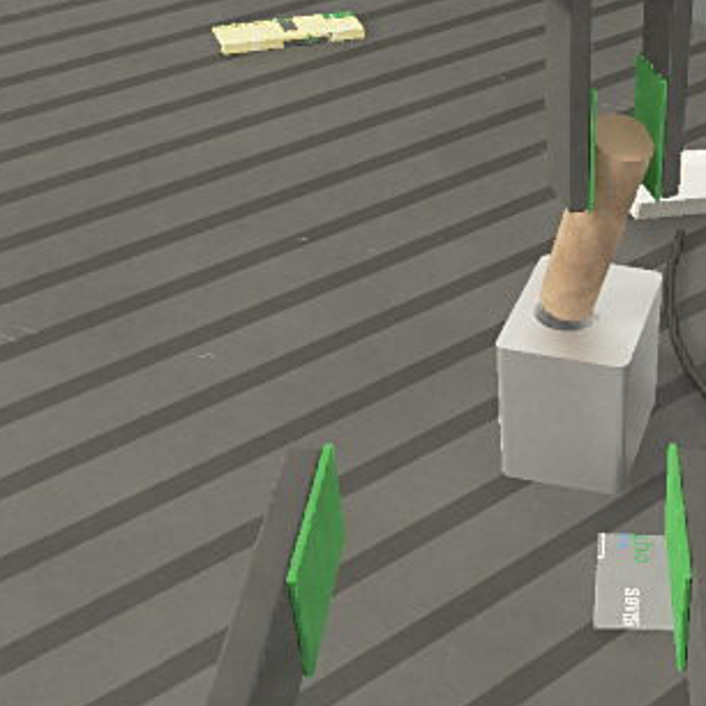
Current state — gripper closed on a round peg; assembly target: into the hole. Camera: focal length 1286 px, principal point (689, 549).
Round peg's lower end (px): (567, 298)
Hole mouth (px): (567, 312)
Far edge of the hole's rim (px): (567, 296)
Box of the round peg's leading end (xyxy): [539, 276, 594, 321]
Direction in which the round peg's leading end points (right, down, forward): [-0.30, 0.49, 0.82]
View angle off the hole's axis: 57 deg
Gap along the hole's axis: 4.2 mm
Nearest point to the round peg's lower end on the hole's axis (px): (567, 298)
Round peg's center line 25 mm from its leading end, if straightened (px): (567, 212)
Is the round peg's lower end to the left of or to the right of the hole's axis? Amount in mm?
0.0 mm
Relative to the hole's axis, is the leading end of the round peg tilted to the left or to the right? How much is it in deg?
13 deg left
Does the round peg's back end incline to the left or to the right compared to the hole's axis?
Right
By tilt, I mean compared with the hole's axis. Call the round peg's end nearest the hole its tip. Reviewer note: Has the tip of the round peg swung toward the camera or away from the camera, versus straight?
The tip has swung 17° away from the camera.
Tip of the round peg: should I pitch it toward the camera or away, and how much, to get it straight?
Toward, 17°
